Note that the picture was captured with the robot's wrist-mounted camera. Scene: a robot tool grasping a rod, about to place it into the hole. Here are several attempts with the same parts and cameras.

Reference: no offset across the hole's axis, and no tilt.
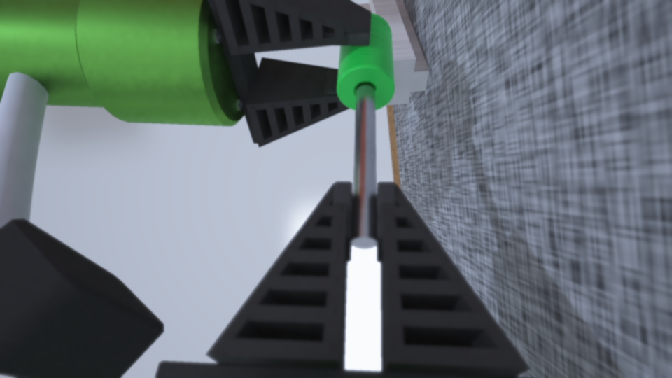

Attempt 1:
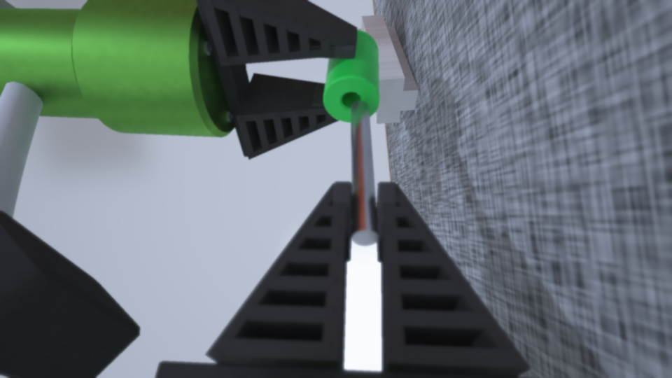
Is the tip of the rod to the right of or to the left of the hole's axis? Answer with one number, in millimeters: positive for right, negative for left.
3

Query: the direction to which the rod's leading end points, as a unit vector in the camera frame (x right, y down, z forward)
[0.02, -0.71, 0.70]

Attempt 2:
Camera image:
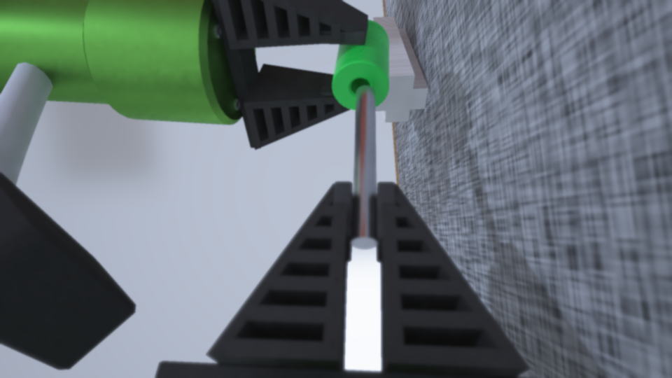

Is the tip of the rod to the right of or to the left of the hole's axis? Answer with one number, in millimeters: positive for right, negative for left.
2

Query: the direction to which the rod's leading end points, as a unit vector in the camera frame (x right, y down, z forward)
[0.05, -0.81, 0.58]

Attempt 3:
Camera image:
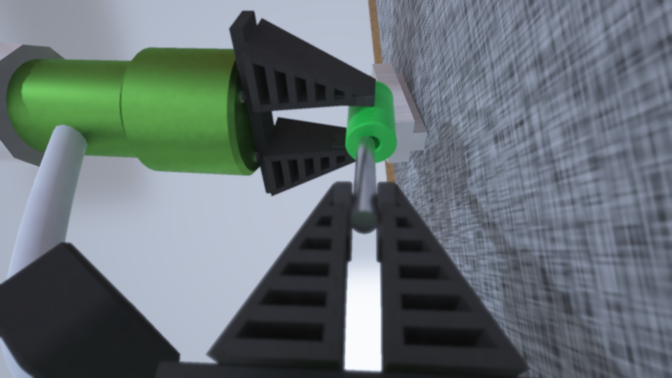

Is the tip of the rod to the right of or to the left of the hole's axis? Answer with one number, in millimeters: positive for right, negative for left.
-2

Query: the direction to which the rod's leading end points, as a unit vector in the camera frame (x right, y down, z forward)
[0.08, -0.43, 0.90]

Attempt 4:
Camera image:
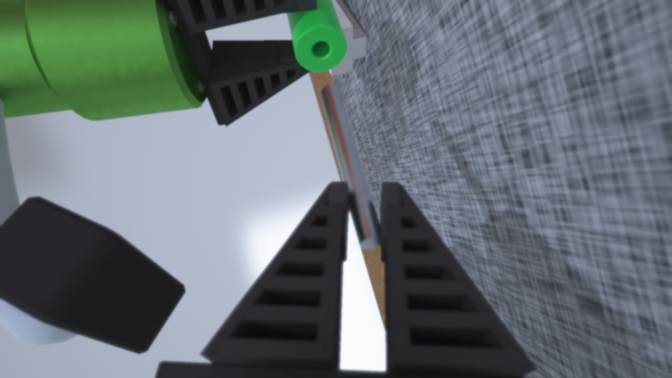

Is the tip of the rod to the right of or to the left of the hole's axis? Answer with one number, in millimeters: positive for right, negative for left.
-1

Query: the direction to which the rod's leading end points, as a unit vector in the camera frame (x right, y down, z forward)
[-0.19, -0.81, 0.55]

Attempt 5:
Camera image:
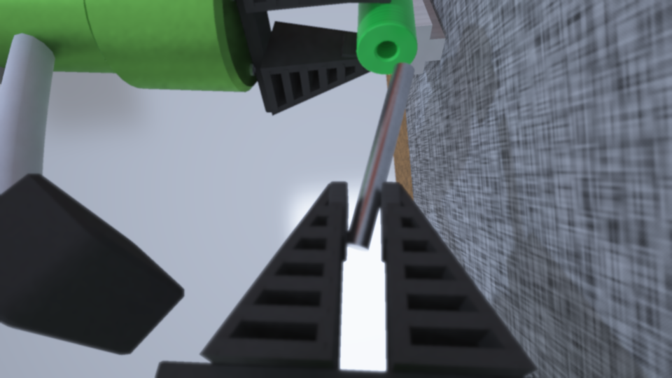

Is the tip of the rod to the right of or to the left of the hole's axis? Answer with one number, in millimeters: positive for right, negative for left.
6

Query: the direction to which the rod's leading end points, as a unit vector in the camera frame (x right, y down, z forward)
[0.27, -0.91, 0.30]

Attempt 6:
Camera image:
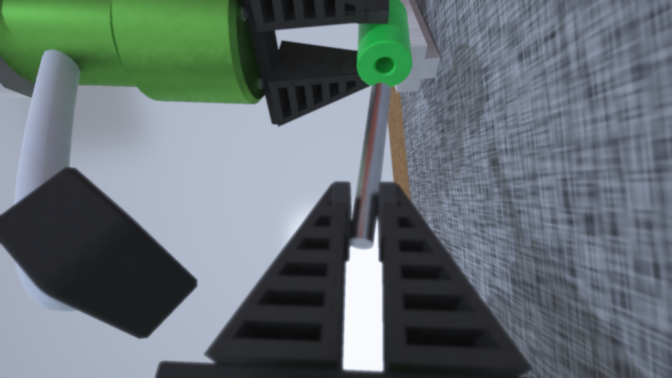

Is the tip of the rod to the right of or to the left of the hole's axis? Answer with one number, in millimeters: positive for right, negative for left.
-2

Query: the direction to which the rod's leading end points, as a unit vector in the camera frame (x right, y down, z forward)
[0.15, -0.82, 0.55]

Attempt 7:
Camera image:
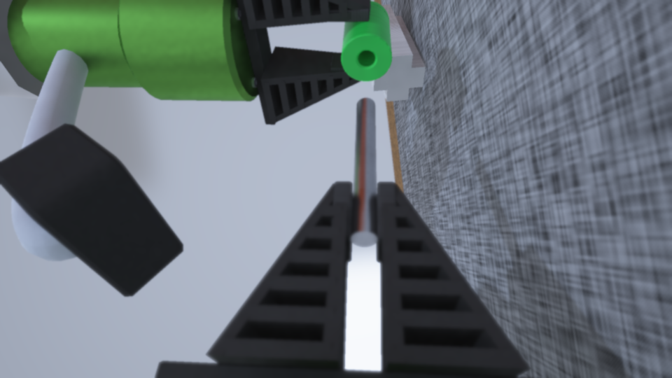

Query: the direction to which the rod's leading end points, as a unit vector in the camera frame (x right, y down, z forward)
[0.06, -0.73, 0.68]
